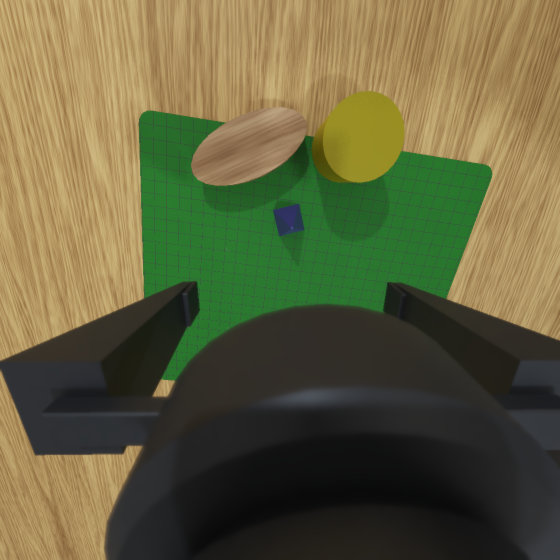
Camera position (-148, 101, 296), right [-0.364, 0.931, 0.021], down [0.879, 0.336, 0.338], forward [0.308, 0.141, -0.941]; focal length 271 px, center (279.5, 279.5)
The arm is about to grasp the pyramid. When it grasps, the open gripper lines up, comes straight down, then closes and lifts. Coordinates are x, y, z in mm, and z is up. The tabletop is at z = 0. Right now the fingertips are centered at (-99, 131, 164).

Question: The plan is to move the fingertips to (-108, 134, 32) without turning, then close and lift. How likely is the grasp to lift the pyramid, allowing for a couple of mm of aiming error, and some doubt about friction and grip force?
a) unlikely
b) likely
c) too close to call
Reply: c

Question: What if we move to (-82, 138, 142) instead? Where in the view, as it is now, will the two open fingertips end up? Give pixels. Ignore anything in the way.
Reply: (211, 309) and (367, 309)

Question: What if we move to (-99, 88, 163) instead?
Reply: (116, 267) and (310, 268)

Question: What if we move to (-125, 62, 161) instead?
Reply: (74, 197) and (282, 200)

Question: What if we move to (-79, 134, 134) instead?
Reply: (208, 306) and (357, 307)

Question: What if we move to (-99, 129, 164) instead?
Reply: (195, 294) and (381, 295)

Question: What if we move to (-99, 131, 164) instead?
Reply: (199, 296) and (384, 297)

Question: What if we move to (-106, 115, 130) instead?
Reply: (191, 256) and (347, 257)

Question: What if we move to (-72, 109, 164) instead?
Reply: (146, 326) and (326, 326)
